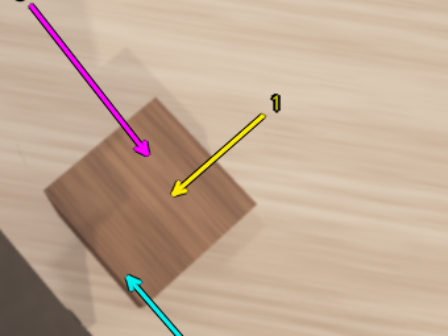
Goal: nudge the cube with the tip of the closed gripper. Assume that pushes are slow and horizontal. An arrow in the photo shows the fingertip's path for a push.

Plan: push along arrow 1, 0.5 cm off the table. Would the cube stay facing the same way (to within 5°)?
Yes.
